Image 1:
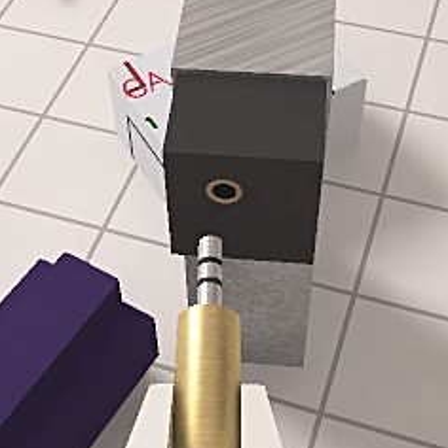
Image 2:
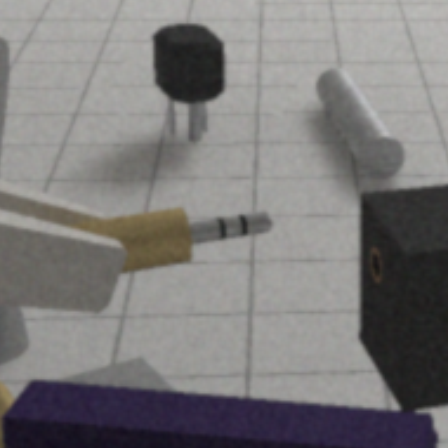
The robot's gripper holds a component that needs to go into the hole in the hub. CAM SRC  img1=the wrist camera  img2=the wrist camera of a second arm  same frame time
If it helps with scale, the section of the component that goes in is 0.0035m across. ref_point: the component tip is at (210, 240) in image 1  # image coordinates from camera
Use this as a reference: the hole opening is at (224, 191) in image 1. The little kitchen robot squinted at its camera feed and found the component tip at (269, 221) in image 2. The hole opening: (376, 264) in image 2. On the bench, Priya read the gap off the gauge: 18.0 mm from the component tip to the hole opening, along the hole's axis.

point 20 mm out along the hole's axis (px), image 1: (212, 288)
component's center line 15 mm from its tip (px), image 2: (178, 235)
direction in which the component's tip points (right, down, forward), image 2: [0.91, -0.13, 0.39]
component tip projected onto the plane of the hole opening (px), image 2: (376, 210)
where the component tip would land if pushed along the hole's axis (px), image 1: (222, 152)
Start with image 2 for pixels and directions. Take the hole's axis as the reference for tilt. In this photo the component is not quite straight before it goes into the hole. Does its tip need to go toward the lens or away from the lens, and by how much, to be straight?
Toward the lens, 4°
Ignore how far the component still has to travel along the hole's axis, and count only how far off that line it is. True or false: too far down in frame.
False
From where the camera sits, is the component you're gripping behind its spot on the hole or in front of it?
In front
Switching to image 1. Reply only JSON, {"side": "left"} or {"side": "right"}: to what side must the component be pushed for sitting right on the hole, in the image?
{"side": "right"}
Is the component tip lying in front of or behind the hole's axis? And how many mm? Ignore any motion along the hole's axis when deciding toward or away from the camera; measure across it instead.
9.9 mm in front
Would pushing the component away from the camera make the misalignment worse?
No
